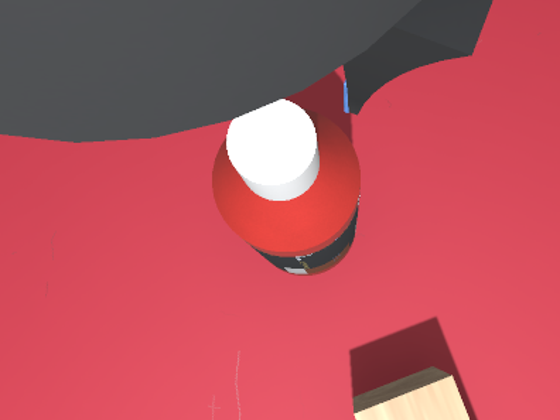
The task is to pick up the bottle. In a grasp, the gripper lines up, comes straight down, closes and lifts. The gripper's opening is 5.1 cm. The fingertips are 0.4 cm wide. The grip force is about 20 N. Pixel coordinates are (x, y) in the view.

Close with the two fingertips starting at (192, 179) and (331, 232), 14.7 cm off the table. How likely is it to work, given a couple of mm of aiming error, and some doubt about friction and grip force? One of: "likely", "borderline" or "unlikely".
unlikely
